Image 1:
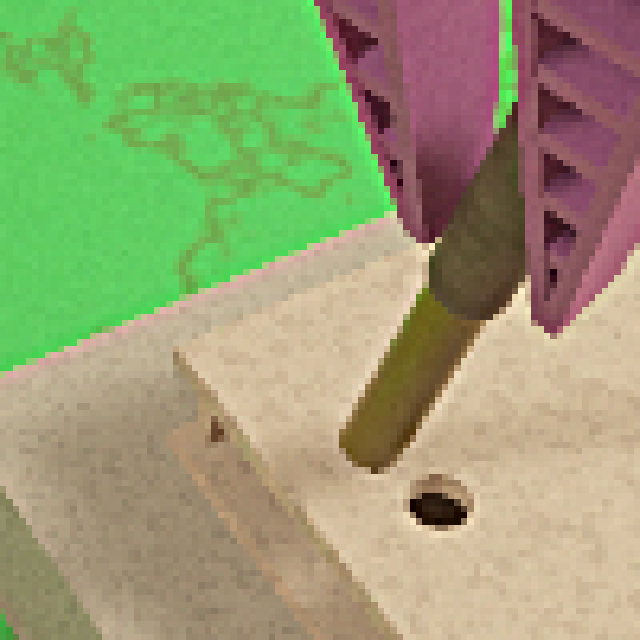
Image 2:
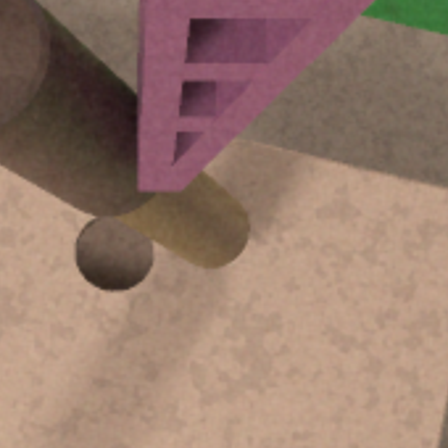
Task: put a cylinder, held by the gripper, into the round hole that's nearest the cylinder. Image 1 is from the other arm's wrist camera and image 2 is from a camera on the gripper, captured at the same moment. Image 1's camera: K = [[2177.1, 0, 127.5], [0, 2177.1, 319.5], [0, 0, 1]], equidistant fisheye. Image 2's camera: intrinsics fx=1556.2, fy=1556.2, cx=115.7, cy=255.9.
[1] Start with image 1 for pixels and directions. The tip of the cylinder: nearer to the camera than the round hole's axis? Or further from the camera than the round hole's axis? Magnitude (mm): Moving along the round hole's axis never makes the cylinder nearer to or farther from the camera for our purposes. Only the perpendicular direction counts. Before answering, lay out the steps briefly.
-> Tip at (371, 442), round hole at (438, 501)
Gap along the axis ≈ 4.4 mm
Pushed straight in, it lands at (368, 463)
Its miss has a component of 26.9 px further from the camera
Scale that way ≈ 5.85 px/mm
Offset = 26.9 / 5.85 = 4.6 mm
=> Further, 4.6 mm
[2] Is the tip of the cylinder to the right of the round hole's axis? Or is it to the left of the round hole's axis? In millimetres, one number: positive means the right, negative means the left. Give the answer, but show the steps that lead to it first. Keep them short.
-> Tip at (371, 442), round hole at (438, 501)
Gap along the axis ≈ 4.4 mm
Pushed straight in, it lands at (368, 463)
Its miss has a component of 75.6 px to the left
Scale that way ≈ 7.5 px/mm
Offset = 75.6 / 7.5 = 10.1 mm
=> -10.1
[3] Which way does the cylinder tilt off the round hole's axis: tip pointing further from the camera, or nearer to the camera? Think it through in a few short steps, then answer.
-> Tip at (371, 442)
50 mm back along its center line: (491, 243)
If it were straight, that would be at (409, 167)
The difference has a component of 50.6 px nearer to the camera
At about 6.04 px/mm, that's 50.6 / 6.04 = 8.4 mm
Its upper end leans asin(8.4 / 50) = 10° that way, so its tip points further from the camera
=> Further
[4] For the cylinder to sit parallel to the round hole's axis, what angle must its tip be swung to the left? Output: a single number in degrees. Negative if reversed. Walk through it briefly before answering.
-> Tip at (371, 442)
50 mm back along its center line: (491, 243)
If it were straight, that would be at (409, 167)
The difference has a component of 92.4 px to the right
At about 8.72 px/mm, that's 92.4 / 8.72 = 10.6 mm
Its upper end leans asin(10.6 / 50) = 12° that way, so its tip points to the left
=> -12
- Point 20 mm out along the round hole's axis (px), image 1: (457, 403)
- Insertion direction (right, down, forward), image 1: [-0.01, 0.68, 0.74]
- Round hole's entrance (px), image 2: (114, 252)
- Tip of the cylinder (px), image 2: (211, 229)
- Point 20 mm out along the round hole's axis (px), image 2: (114, 226)
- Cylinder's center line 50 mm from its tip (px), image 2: (82, 135)
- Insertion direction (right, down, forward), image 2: [0.00, 0.13, 0.99]
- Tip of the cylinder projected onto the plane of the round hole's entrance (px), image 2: (208, 235)
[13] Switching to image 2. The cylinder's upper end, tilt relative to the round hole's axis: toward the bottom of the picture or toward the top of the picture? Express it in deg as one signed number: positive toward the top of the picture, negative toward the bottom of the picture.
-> 1
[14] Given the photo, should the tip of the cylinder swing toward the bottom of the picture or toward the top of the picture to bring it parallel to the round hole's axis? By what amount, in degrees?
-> Up, 1°
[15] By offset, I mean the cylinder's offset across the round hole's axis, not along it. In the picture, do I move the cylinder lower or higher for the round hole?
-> Move it lower in the picture.
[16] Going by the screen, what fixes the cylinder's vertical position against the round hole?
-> Bring it lower
